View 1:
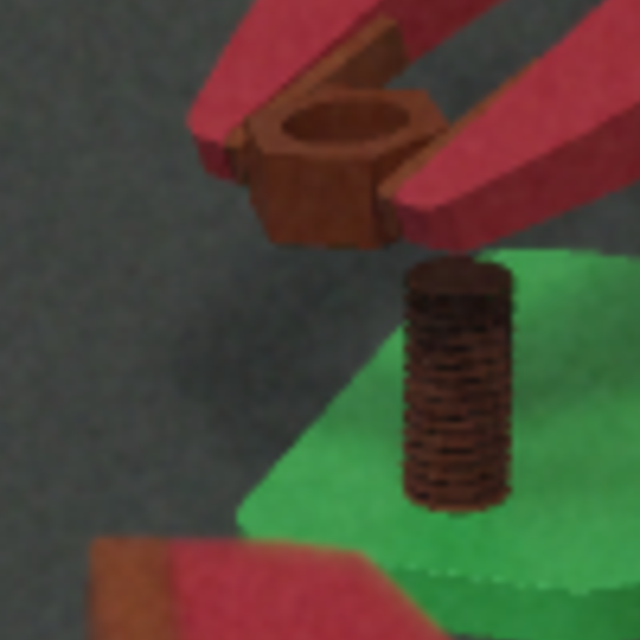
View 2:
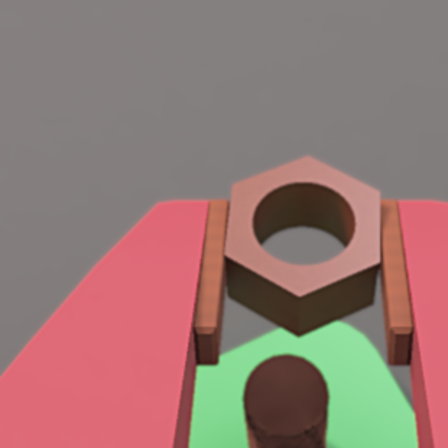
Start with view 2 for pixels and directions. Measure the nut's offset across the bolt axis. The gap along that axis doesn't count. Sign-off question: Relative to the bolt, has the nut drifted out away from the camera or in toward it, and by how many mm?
Out away from the camera, 11.4 mm

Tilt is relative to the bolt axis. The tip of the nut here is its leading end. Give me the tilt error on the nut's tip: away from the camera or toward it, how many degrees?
Toward the camera, 4.8°

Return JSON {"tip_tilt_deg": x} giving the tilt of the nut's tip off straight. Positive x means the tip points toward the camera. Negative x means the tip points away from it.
{"tip_tilt_deg": 4.8}

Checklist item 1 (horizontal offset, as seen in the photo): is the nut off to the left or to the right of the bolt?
Right
